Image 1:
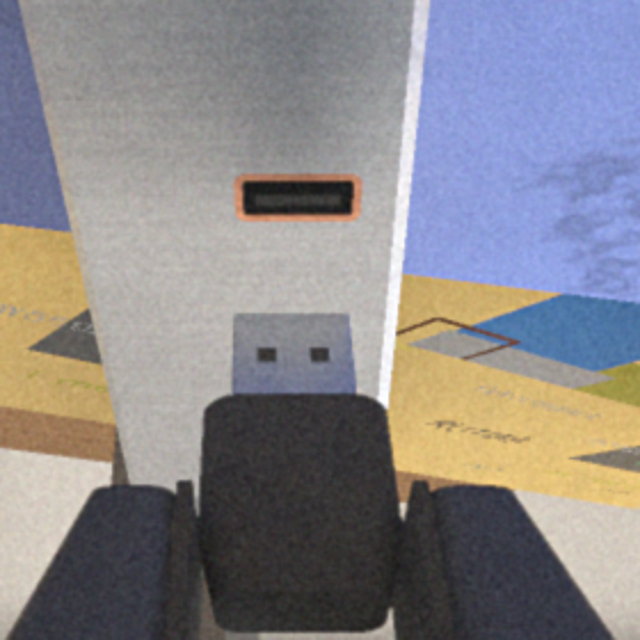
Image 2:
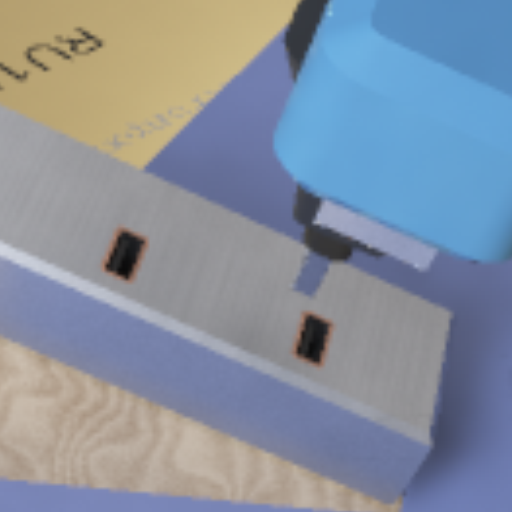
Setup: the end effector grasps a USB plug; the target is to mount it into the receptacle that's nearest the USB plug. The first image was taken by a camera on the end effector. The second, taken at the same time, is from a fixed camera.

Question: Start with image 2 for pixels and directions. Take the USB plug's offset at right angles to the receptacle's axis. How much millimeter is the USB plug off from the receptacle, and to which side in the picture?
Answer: 6.9 mm to the left
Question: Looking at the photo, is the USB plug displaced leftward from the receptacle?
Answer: Yes
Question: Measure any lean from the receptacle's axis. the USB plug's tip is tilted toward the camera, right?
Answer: no
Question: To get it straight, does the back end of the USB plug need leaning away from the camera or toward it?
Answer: Away from the camera
